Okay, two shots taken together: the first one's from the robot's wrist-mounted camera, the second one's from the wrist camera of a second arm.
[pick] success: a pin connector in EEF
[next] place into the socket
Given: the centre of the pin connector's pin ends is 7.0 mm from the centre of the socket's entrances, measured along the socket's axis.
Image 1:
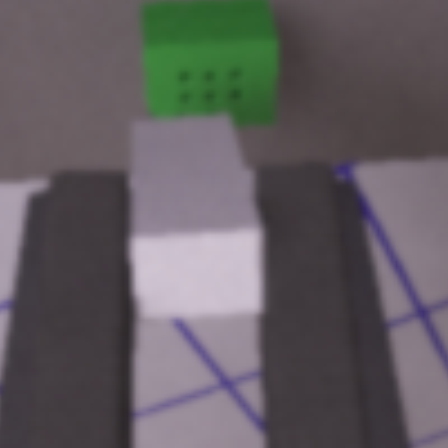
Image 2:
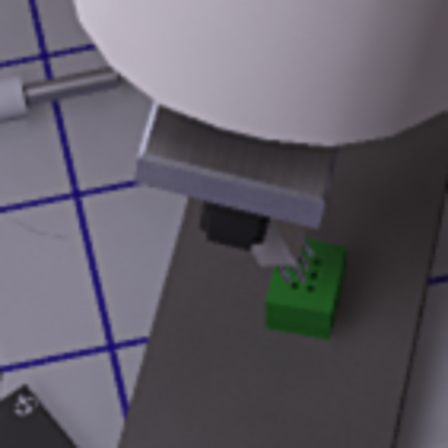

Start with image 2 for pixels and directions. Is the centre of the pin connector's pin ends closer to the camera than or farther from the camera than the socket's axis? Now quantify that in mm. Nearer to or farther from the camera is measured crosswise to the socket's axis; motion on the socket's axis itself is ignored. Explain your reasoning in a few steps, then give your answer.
Image 2: leading end at [299, 267], socket at [306, 273]
Image 1: leading end at [179, 128], socket at [211, 86]
Let g be the gap along the axis, d the offset away from image 2's camera, and s the offset to the right in image 2
s ≈ -1.2 mm
In image 2 it looks 0.9 mm out along the axis: 0.54 g + 0.84 d = 0.9
In image 1 it looks 3.5 mm out along the axis: 0.59 g - 0.09 d + 0.8 s = 3.5
Solving: g = 7.0 mm, d = -3.4 mm
=> 3.4 mm closer
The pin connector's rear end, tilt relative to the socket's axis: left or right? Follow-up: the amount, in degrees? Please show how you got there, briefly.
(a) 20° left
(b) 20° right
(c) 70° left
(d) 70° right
Leading end at [299, 267]
10 mm back along its center line: [277, 229]
If it were straight, that would be at [299, 232]
The difference has a component of 22.6 px left
At about 6.54 px/mm, that's 22.6 / 6.54 = 3.5 mm
Its rear end leans asin(3.5 / 10) = 20° that way, so its leading end points right
=> a
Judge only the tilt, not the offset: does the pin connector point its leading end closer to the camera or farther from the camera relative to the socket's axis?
closer
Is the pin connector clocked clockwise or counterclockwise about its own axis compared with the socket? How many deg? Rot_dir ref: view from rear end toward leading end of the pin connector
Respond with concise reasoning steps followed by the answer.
Across its leading end, its midline runs from [289, 267] to [308, 267]
Matched to the socket, that would run from [289, 267] to [308, 267]
So it's rolled about 0°
=> 0°
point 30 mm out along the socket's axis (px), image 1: [235, 309]
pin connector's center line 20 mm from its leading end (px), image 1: [189, 205]
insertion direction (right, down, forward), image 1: [0.03, -0.65, 0.76]
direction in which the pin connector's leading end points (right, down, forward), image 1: [0.06, -0.34, 0.94]
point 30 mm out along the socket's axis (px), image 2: [308, 164]
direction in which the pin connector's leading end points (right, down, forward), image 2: [0.40, 0.56, 0.72]
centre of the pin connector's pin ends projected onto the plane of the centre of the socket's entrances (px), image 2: [298, 291]
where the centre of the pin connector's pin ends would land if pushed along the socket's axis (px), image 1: [175, 84]
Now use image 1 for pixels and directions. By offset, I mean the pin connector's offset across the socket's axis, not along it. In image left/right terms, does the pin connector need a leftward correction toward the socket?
No
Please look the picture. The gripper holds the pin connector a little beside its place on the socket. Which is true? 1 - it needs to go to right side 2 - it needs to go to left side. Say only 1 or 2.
1
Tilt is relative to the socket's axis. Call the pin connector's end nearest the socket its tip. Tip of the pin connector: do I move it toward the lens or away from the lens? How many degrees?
Toward the lens, 21°
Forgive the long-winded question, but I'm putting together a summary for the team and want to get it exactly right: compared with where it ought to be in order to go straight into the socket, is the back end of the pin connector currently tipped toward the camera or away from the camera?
Toward
